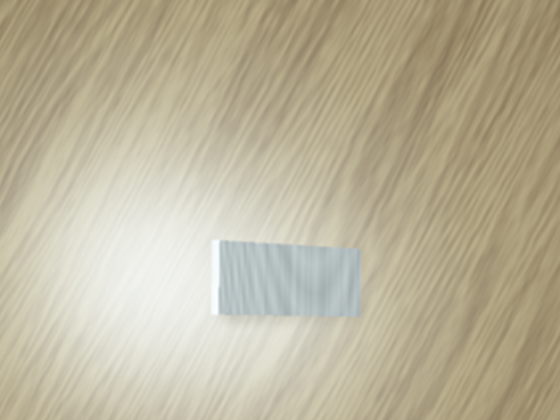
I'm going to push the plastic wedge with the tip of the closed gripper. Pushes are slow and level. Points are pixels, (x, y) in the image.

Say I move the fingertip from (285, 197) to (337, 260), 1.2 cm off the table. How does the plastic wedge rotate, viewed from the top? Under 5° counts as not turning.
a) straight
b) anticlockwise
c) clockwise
c
